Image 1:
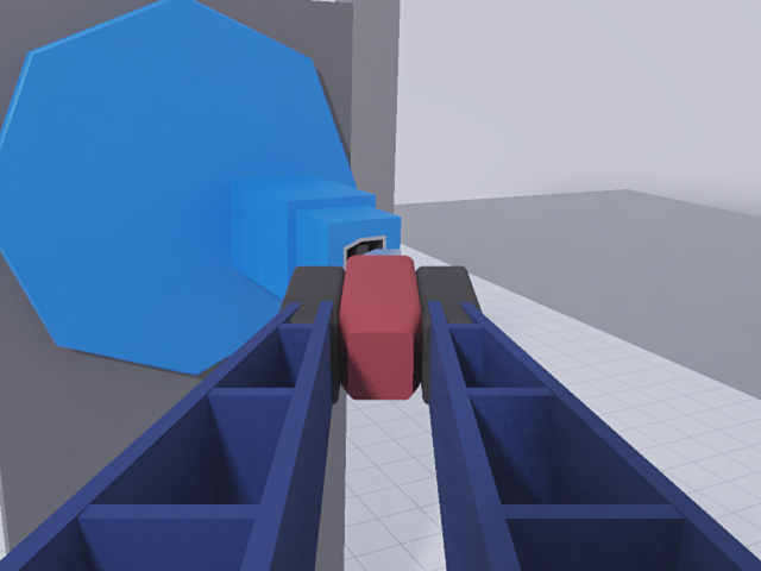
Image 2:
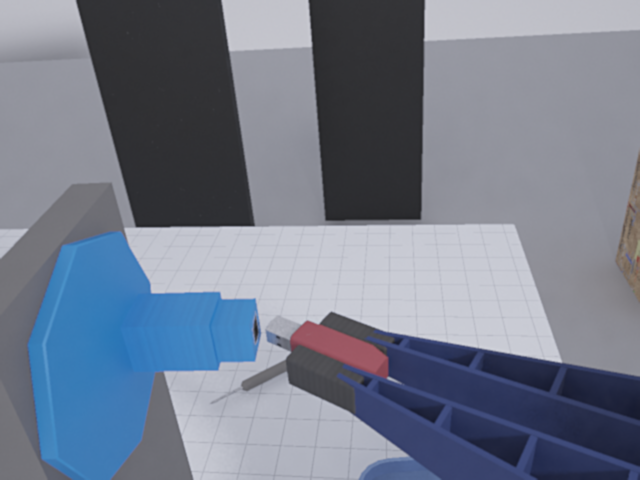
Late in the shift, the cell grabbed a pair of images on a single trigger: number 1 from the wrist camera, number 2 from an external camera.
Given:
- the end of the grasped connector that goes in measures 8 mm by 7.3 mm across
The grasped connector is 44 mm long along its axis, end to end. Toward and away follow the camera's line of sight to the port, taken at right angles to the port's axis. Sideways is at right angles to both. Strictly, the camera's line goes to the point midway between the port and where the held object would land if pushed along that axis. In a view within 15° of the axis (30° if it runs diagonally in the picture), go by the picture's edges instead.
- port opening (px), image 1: (364, 262)
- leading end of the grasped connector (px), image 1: (380, 270)
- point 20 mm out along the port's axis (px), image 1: (424, 290)
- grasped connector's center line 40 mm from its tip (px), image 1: (380, 356)
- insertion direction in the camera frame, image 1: [-0.51, -0.25, 0.83]
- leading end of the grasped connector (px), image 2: (271, 329)
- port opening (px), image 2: (255, 329)
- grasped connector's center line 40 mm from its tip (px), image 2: (371, 370)
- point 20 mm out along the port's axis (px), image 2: (312, 328)
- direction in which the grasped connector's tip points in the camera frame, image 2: [-0.83, -0.26, 0.50]
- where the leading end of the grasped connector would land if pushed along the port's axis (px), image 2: (255, 329)
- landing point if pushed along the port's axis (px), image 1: (364, 263)
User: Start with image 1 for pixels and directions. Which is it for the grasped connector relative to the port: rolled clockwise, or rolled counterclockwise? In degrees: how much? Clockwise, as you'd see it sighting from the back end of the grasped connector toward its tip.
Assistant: counterclockwise, 2 degrees
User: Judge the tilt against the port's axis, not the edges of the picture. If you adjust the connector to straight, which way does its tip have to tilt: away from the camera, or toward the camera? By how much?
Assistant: Toward the camera, 27 degrees
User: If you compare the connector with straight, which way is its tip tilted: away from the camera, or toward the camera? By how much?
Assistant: Away from the camera, 27 degrees
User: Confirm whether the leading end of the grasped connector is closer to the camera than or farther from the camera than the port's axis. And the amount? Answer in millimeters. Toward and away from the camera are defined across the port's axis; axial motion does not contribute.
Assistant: farther, 0.1 mm
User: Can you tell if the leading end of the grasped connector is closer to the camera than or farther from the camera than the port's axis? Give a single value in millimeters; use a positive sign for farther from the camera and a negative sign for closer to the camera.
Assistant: 0.1
